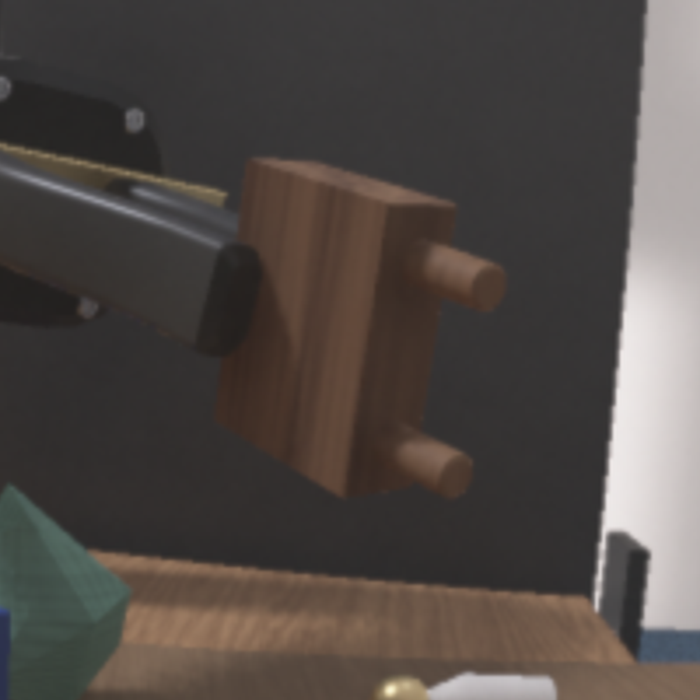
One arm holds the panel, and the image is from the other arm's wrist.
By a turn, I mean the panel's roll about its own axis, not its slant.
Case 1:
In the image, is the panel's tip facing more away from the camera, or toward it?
toward
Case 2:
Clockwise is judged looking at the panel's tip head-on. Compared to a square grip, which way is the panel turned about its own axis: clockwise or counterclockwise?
counterclockwise
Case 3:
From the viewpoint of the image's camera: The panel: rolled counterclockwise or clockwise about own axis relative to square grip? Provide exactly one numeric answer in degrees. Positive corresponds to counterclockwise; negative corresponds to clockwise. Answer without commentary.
+9
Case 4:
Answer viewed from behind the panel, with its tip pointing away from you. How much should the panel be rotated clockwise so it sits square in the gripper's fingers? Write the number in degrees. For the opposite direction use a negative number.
-9
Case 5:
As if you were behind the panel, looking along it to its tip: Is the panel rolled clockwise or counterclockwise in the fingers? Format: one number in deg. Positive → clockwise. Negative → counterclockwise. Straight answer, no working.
+9
